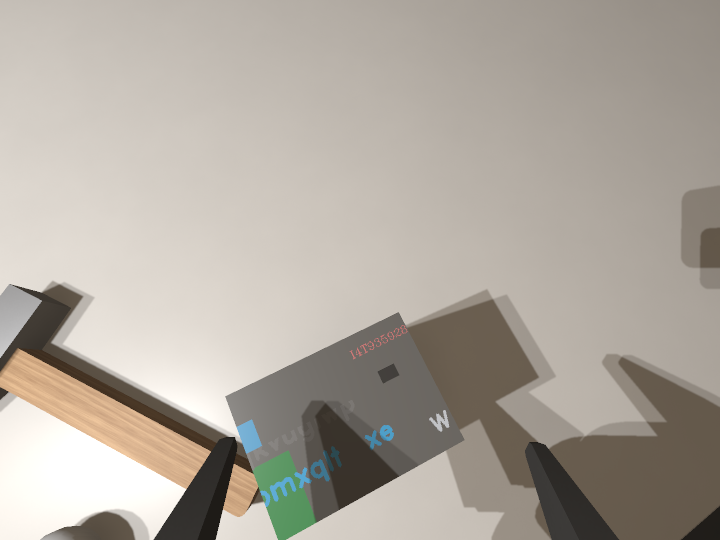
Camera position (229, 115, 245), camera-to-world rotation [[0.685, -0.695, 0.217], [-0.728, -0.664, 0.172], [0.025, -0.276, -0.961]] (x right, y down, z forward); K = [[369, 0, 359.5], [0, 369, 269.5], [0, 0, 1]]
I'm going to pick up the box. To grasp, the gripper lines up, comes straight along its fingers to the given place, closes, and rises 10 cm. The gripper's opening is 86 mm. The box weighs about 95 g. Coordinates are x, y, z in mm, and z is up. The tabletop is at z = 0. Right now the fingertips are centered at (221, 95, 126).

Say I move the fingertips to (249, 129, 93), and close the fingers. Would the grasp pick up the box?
No.

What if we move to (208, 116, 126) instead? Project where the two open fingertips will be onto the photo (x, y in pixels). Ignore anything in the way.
(153, 424) and (443, 429)

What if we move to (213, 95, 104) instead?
(238, 448) and (485, 452)
